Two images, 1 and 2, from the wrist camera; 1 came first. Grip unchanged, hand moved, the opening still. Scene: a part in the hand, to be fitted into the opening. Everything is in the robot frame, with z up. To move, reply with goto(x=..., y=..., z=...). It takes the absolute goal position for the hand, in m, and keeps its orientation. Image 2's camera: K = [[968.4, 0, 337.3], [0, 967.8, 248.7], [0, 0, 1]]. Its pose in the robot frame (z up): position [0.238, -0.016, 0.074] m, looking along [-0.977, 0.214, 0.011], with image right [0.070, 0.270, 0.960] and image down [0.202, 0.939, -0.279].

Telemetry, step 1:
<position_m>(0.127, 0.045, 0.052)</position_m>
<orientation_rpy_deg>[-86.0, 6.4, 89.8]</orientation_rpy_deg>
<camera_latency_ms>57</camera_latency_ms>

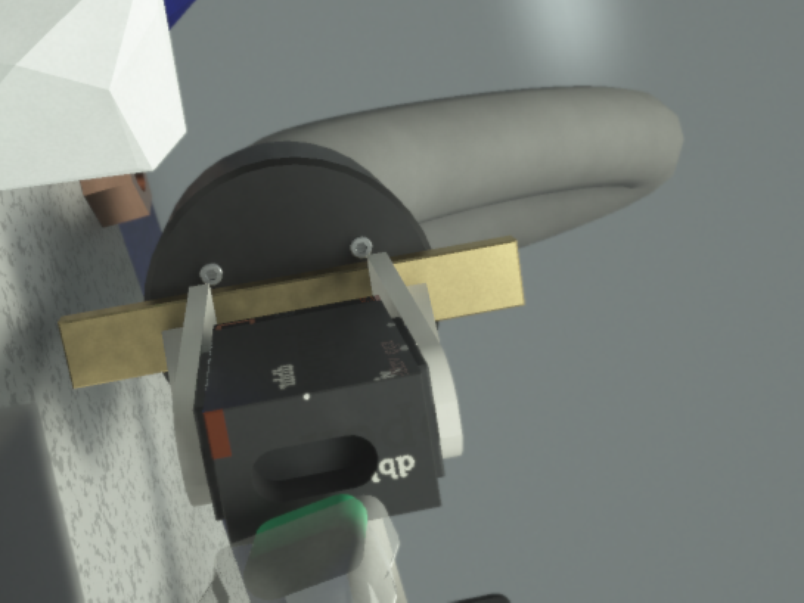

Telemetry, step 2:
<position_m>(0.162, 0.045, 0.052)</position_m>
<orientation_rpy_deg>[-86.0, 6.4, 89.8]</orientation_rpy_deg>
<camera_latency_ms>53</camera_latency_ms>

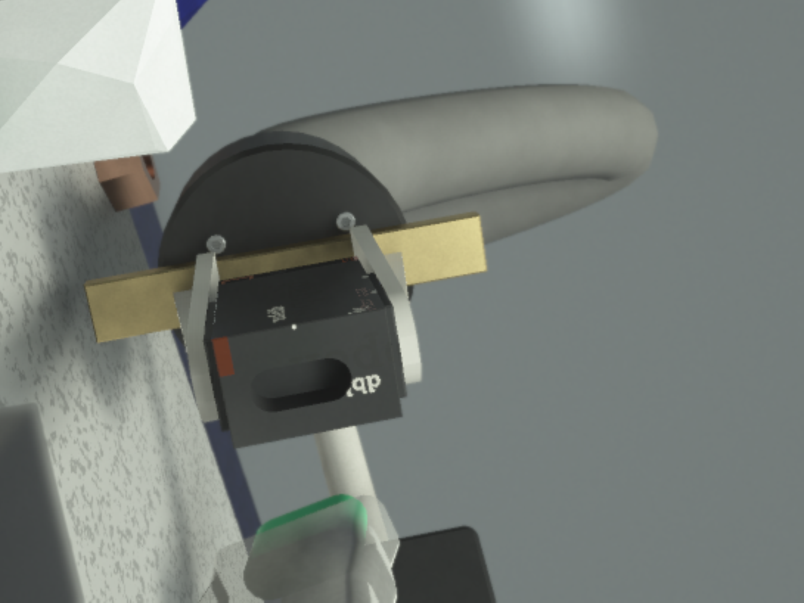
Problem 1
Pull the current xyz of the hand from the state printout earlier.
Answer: (0.162, 0.045, 0.052)
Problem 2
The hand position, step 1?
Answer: (0.127, 0.045, 0.052)
